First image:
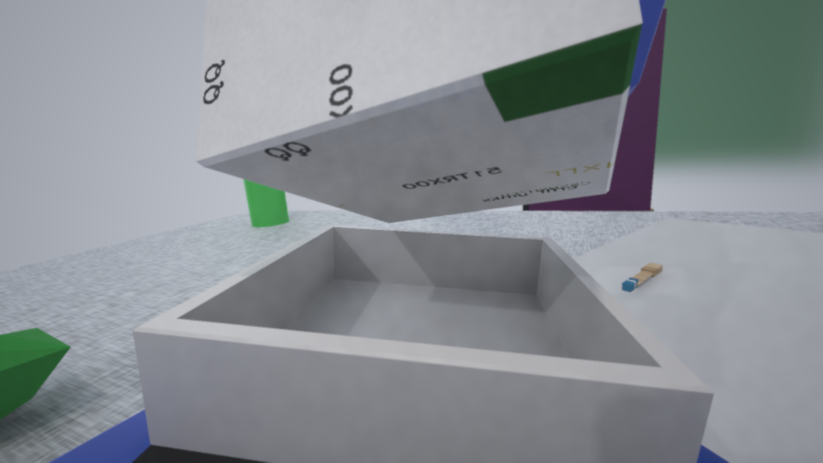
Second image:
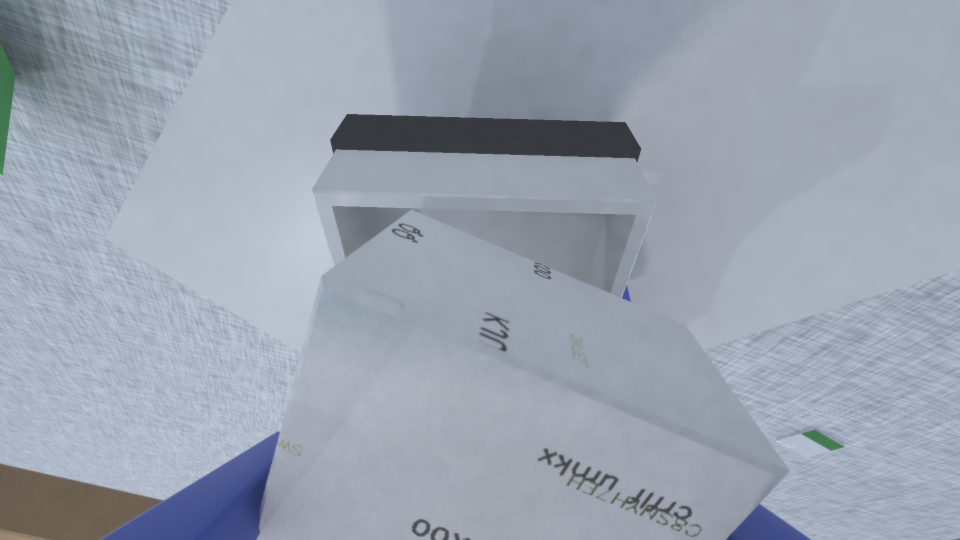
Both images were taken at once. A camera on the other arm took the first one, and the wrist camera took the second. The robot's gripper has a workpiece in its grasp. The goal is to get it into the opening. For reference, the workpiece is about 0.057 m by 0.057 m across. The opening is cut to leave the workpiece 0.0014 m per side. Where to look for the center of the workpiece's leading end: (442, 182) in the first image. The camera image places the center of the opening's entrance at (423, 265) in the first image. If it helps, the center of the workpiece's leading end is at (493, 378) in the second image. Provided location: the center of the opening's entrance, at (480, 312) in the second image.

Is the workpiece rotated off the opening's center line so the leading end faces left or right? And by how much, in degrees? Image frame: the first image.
5.3 degrees right
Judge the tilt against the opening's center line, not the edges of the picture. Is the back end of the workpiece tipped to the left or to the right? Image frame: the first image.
left
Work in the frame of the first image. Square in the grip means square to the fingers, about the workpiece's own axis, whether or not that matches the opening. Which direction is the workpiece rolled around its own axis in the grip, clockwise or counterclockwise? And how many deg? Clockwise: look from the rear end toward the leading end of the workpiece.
20.0 degrees clockwise
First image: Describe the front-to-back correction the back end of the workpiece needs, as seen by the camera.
Leaning toward the camera
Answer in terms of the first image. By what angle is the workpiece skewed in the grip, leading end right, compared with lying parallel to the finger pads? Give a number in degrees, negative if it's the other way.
6.7
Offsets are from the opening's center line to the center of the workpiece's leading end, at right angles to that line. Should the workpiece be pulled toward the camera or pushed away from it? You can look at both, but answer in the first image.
pushed
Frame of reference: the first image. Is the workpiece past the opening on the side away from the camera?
No
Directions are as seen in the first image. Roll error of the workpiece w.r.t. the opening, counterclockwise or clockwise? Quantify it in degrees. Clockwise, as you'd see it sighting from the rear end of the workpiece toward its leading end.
18.7 degrees clockwise
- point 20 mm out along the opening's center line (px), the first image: (427, 165)
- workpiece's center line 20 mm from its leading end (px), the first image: (437, 84)
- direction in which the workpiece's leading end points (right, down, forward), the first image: [0.04, 0.99, -0.17]
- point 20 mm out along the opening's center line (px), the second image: (478, 383)
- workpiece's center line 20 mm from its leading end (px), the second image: (482, 446)
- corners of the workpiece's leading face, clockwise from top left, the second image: (415, 214), (678, 324), (555, 508), (344, 421)
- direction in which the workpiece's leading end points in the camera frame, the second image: [0.13, -0.34, 0.93]
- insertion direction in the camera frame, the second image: [0.02, -0.67, 0.74]
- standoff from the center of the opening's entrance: 17.1 mm
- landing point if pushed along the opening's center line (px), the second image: (493, 318)
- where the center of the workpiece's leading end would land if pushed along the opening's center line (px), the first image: (438, 270)
